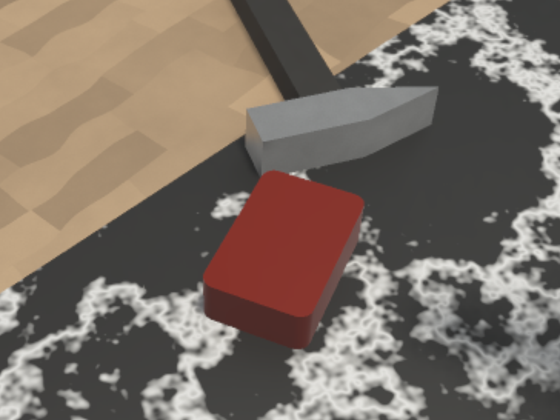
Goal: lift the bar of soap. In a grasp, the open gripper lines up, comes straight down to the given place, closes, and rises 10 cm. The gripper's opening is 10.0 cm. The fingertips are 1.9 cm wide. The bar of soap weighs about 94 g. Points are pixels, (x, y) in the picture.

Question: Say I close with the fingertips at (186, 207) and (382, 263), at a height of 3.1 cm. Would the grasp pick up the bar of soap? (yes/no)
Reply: no
